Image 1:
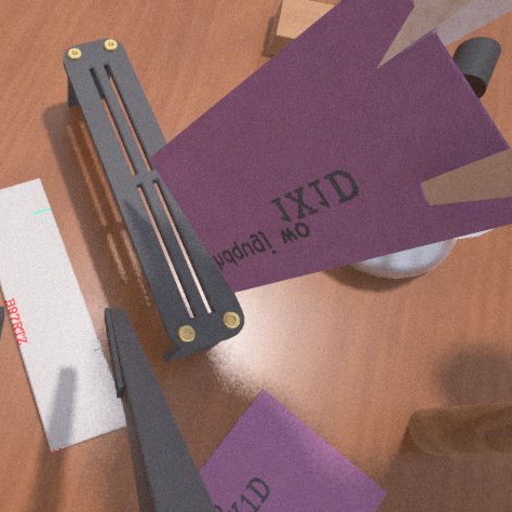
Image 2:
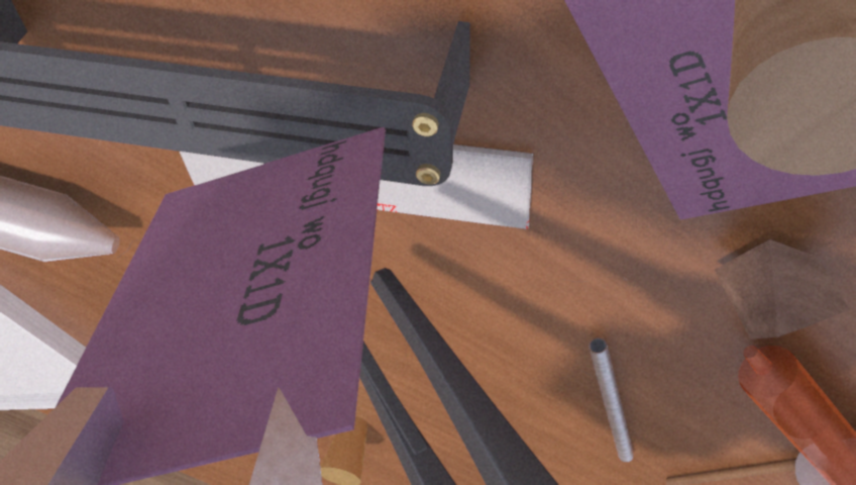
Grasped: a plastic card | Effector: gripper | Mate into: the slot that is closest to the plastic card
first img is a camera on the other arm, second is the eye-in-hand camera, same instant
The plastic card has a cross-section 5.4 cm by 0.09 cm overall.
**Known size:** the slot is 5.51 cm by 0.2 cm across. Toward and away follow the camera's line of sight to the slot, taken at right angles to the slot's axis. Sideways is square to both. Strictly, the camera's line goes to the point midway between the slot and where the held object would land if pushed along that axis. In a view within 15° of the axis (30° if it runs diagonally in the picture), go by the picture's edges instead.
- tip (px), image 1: [191, 225]
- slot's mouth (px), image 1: [181, 242]
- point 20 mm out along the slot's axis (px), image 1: [195, 218]
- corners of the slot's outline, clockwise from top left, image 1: [153, 181], [157, 179], [213, 309], [208, 311]
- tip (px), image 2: [272, 162]
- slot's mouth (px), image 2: [293, 120]
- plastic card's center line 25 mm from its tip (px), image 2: [252, 224]
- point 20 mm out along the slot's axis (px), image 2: [264, 182]
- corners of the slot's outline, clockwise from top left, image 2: [185, 103], [404, 132], [405, 138], [187, 109]
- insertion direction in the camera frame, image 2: [0.21, -0.78, 0.58]
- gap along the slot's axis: 14.1 mm
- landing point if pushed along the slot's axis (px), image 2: [292, 119]
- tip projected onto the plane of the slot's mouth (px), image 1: [182, 241]
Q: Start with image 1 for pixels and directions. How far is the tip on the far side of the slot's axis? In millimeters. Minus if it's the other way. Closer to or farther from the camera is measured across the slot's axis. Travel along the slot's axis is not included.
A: 0.3
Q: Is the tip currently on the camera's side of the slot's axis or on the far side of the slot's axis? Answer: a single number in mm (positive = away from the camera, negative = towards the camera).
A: 0.3
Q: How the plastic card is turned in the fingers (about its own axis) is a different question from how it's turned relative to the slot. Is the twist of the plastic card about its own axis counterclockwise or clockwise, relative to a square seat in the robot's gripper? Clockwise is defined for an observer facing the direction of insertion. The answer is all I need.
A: counterclockwise
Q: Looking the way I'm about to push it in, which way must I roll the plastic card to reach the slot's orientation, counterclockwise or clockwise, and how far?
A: Clockwise, 19°.
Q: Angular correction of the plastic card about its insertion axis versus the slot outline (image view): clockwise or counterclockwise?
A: clockwise
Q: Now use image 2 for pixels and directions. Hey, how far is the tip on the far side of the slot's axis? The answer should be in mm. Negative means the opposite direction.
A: -0.1
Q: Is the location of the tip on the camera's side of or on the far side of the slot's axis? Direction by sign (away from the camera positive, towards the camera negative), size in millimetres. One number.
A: -0.1
